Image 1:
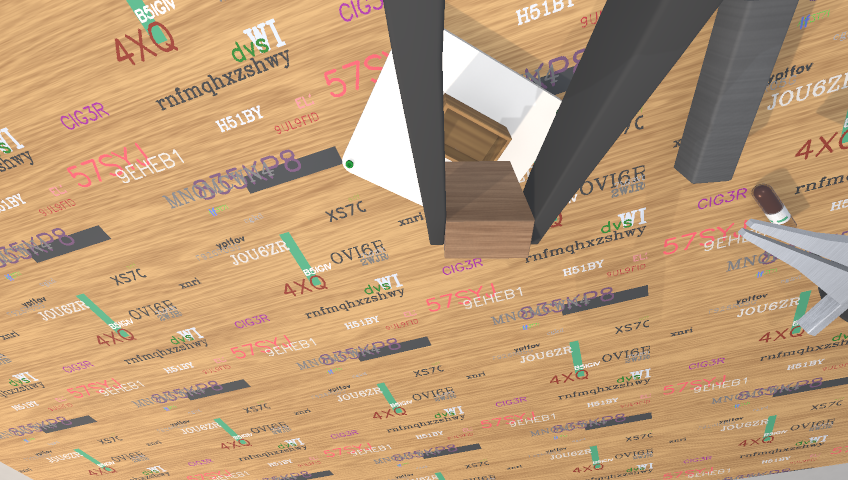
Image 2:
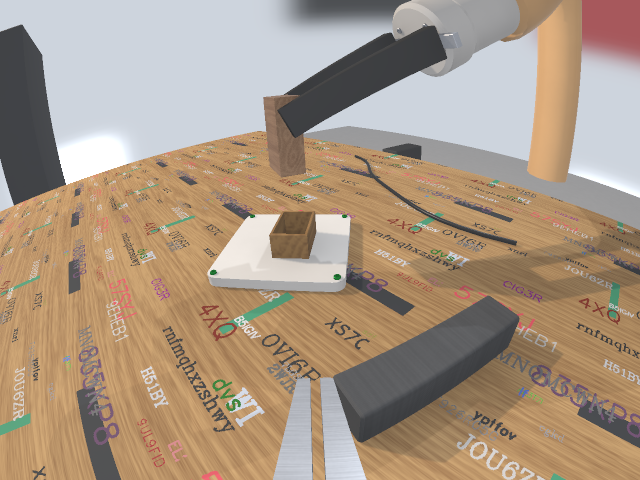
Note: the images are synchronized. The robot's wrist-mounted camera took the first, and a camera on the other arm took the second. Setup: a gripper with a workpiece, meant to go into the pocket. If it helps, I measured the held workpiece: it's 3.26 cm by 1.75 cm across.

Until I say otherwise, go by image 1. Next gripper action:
Roll the workpiece 28.4° clockwise, as seen from its tail end. Then push it straight in.
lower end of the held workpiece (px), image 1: (474, 177)
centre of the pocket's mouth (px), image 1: (467, 142)
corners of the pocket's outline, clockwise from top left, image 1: (447, 107), (507, 140), (484, 174), (426, 145)
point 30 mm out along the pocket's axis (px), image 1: (472, 165)
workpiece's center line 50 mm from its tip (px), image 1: (487, 236)
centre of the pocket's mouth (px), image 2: (293, 222)
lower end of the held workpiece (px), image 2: (286, 169)
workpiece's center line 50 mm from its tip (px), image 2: (281, 99)
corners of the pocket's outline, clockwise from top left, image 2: (283, 211), (312, 211), (304, 233), (272, 233)
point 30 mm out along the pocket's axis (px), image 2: (290, 184)
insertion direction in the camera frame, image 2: [0.05, 0.88, 0.47]
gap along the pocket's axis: 41.2 mm
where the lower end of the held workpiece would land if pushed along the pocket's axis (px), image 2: (291, 222)
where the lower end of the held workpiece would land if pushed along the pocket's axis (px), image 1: (466, 144)
